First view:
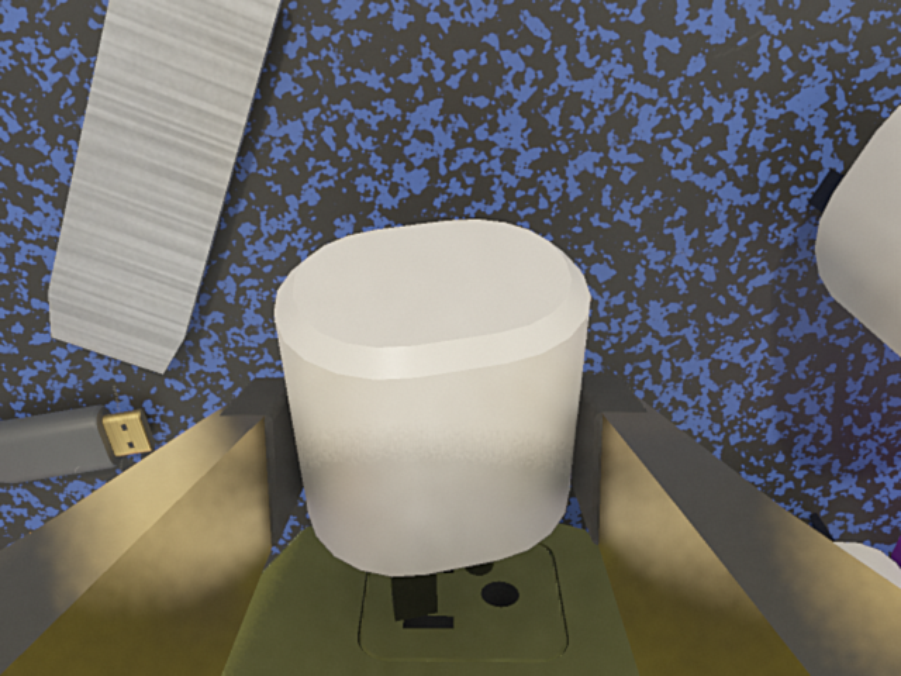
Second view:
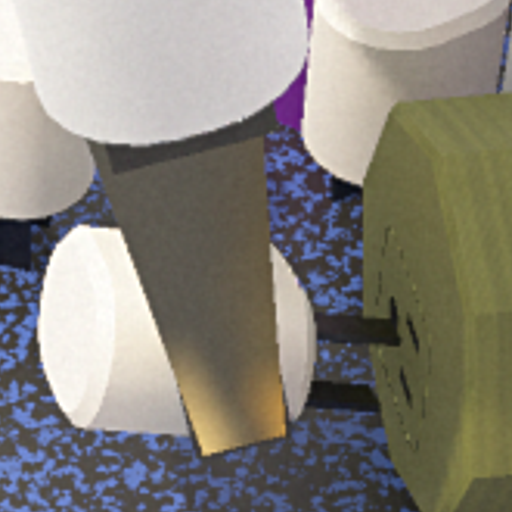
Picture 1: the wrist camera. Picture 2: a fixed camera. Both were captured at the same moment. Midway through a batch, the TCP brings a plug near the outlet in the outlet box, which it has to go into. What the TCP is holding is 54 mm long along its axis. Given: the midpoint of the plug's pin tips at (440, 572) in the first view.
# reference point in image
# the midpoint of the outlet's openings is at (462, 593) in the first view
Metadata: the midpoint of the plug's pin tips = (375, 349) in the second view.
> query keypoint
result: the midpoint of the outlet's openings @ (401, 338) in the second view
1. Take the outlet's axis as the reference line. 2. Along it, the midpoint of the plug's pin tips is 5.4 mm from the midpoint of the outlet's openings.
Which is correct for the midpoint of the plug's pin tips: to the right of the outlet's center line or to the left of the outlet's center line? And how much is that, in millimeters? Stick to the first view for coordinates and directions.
3 mm left
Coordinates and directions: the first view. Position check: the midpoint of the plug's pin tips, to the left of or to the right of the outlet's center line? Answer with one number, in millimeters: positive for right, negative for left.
-3
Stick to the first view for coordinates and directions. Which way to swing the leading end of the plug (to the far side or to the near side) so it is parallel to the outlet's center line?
near side
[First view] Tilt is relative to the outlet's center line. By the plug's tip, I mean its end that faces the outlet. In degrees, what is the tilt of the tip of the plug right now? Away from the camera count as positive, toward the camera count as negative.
+14.4°
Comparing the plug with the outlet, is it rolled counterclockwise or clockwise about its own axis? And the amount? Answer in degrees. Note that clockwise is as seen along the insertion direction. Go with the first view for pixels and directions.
13.0° counterclockwise
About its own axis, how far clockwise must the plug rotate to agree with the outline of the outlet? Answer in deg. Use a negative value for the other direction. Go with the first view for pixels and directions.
13.0
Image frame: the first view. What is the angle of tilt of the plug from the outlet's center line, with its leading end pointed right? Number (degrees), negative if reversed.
1.0
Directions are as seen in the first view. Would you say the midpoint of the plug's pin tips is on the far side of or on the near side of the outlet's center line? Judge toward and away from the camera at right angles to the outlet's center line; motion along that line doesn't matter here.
near side
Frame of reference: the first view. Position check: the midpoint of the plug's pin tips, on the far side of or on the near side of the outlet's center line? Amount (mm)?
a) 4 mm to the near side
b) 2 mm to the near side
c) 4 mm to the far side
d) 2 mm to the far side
b
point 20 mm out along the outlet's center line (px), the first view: (464, 484)
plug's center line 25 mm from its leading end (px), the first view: (437, 456)
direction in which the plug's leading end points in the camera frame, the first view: [0.01, 0.78, 0.62]
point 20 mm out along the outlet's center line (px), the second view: (283, 349)
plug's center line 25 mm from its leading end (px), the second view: (233, 338)
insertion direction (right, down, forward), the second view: [1.00, -0.09, 0.05]
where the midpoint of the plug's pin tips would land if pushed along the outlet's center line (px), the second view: (407, 346)
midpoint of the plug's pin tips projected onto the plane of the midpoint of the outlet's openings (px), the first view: (440, 600)
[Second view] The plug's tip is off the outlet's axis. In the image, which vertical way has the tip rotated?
Down
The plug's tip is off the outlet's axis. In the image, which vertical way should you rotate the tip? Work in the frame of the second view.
Up
